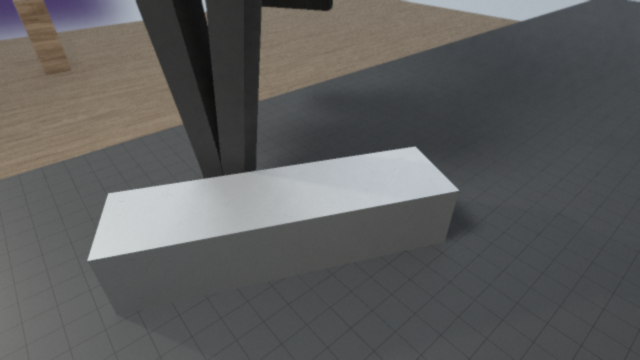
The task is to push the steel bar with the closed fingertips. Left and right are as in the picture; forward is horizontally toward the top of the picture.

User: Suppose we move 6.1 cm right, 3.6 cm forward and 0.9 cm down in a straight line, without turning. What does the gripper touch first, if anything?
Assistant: Nothing
